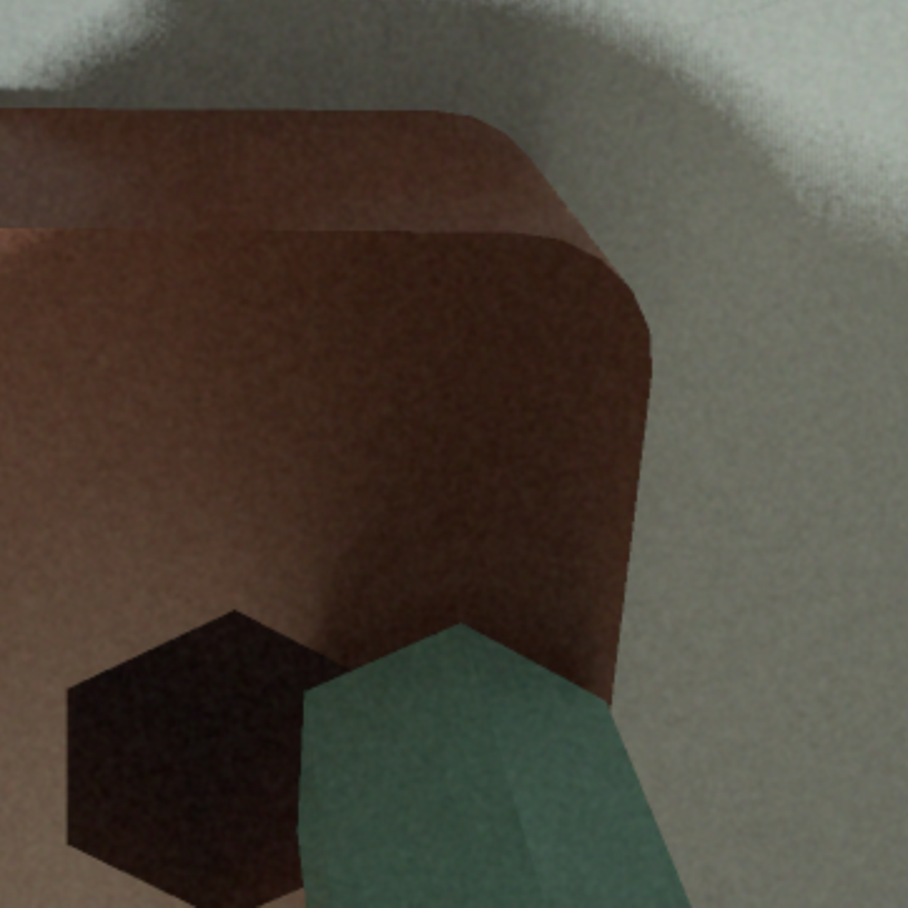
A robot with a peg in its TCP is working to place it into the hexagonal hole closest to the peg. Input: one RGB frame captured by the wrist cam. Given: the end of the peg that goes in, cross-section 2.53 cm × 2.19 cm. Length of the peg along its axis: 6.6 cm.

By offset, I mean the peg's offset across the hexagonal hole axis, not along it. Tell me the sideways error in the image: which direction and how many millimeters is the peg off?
Right, 16.3 mm
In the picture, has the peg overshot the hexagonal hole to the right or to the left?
It has overshot to the right.
